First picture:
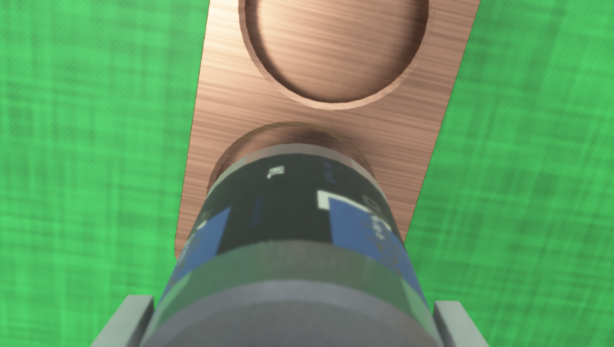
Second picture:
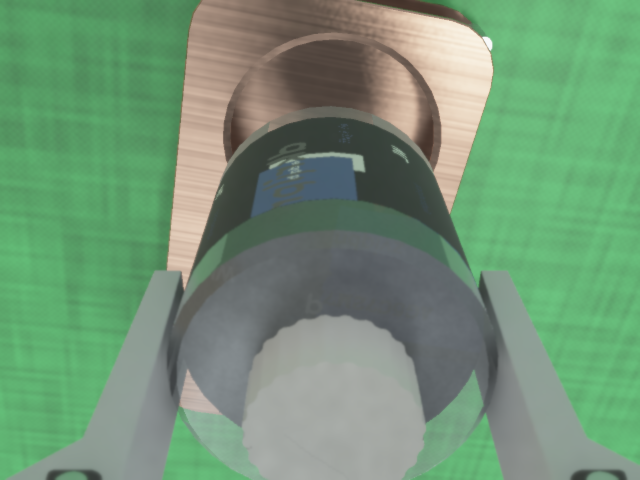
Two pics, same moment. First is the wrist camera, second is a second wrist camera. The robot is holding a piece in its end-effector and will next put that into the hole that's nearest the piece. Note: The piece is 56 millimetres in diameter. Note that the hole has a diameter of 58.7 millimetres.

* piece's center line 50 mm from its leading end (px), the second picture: (331, 325)
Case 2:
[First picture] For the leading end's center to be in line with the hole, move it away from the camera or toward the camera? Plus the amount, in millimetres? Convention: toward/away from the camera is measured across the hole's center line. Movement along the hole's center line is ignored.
away, 5.3 mm
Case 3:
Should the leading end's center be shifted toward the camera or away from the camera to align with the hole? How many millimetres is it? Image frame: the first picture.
away, 5.3 mm
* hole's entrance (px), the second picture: (332, 142)
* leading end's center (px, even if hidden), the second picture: (328, 212)
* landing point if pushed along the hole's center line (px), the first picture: (297, 192)
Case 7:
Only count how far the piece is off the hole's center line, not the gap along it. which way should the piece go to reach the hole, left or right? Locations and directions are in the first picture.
left
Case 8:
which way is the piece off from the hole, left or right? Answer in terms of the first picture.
right
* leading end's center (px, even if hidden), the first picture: (296, 231)
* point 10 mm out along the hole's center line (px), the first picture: (292, 217)
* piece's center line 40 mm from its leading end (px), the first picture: (294, 321)
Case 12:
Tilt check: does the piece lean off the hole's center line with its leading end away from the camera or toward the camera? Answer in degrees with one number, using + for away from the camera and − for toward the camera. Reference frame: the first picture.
-3
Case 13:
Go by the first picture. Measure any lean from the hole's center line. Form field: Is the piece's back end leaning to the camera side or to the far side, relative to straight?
The back end leans 3° to the far side.
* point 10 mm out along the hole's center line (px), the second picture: (332, 157)
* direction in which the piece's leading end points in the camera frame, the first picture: [-0.01, -0.37, 0.93]
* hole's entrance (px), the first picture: (293, 206)
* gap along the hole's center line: 32.0 mm
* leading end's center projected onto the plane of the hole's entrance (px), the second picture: (327, 159)
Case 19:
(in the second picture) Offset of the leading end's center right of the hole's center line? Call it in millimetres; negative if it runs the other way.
-1.6
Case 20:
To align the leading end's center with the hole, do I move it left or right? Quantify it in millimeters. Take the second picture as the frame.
right, 1.6 mm
